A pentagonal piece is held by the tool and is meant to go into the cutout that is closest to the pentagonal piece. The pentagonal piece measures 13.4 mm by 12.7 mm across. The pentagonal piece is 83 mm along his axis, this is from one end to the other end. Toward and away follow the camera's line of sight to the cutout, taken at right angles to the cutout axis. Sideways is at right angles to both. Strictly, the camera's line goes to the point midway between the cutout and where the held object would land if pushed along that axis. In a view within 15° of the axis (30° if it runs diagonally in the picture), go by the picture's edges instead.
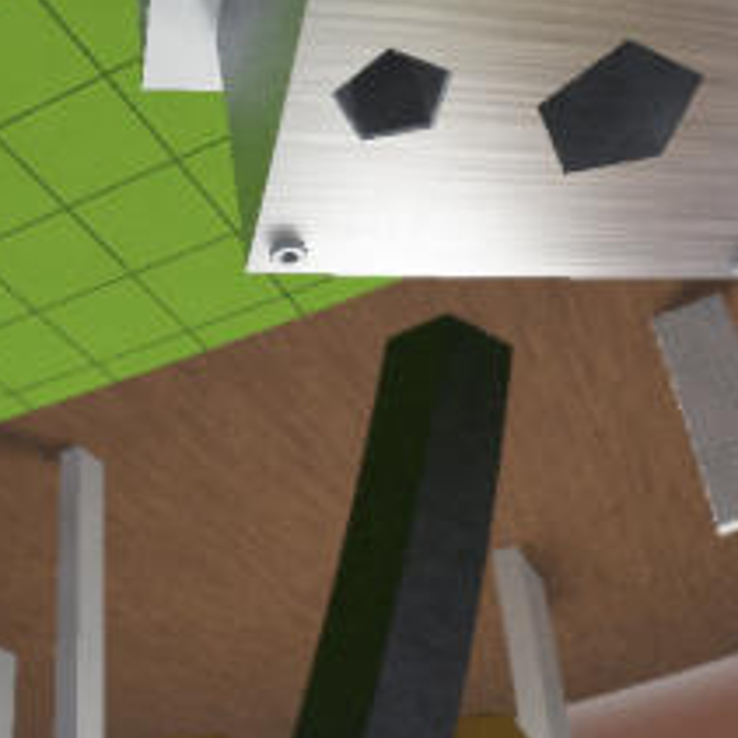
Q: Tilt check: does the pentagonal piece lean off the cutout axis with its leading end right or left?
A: Right

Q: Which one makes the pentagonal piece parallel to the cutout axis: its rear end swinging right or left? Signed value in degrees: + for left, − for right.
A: -17
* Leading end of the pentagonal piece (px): (451, 350)
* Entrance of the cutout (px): (394, 97)
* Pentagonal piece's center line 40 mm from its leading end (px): (380, 718)
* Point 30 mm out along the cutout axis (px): (446, 282)
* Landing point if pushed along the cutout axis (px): (384, 99)
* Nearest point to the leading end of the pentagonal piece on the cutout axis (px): (462, 347)
